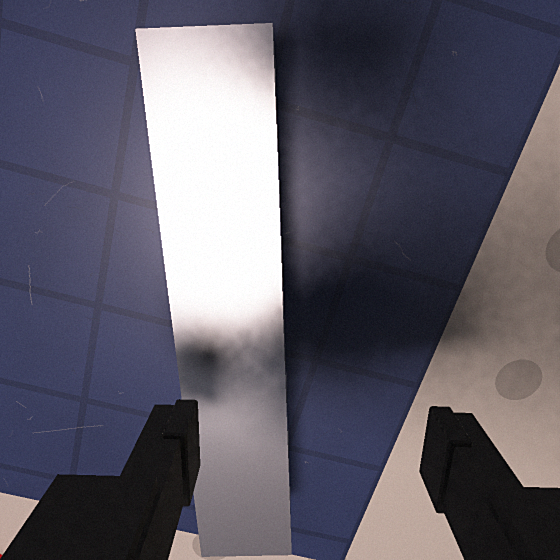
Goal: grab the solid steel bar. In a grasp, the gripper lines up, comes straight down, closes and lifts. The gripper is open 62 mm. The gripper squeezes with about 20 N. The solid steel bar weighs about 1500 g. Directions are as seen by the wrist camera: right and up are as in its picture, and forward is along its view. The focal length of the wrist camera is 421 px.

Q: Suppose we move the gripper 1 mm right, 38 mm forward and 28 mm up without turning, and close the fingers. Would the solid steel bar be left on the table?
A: Yes.
